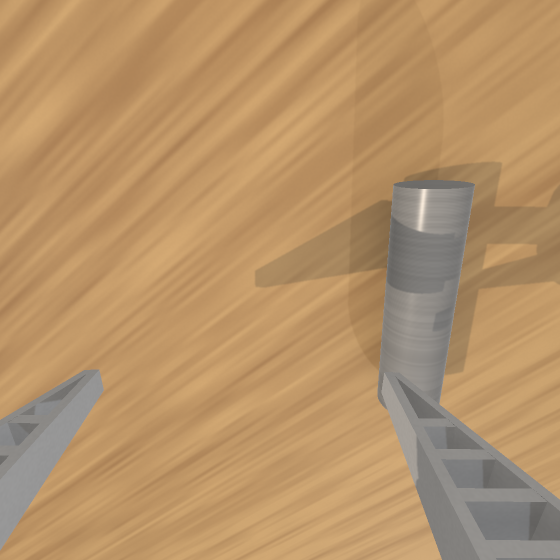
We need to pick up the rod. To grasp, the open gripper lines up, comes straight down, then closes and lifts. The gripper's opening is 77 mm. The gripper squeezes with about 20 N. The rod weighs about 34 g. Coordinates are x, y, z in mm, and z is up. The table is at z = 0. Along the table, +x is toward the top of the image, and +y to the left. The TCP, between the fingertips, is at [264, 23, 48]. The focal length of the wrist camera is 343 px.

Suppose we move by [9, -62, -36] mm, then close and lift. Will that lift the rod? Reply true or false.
true
